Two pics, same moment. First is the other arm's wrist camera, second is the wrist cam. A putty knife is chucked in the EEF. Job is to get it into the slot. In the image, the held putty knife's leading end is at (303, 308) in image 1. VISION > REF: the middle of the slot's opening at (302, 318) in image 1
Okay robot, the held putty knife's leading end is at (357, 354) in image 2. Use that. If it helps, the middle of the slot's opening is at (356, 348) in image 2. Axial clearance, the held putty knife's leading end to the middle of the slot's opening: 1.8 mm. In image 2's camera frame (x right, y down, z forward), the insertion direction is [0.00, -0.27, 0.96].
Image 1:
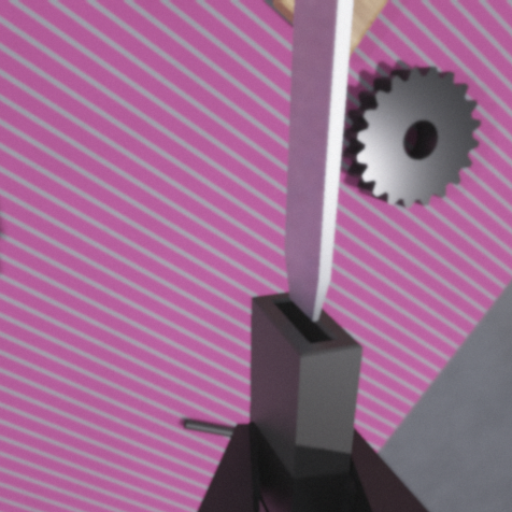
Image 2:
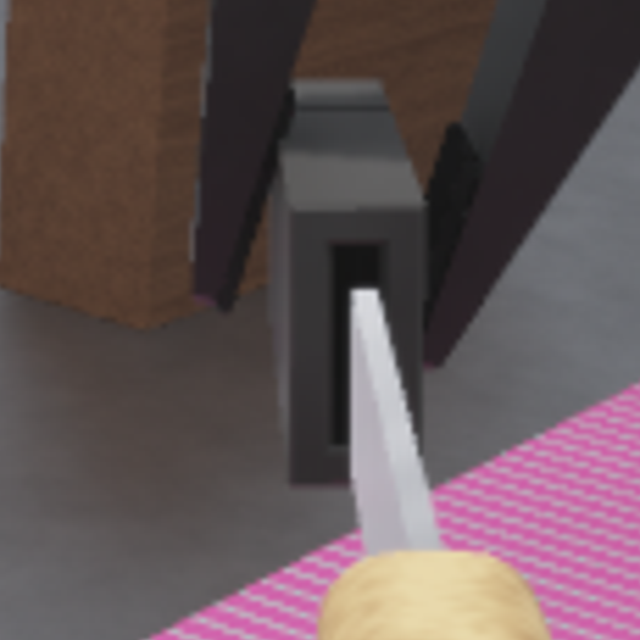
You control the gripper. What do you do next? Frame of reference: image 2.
It's lined up and straight, so guide it straight in.
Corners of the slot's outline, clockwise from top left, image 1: (274, 300), (294, 297), (334, 338), (311, 341)
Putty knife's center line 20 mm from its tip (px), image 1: (309, 190)
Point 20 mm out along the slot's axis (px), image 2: (371, 419)
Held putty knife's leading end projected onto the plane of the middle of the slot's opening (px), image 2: (356, 348)
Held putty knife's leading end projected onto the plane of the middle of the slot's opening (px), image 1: (302, 318)
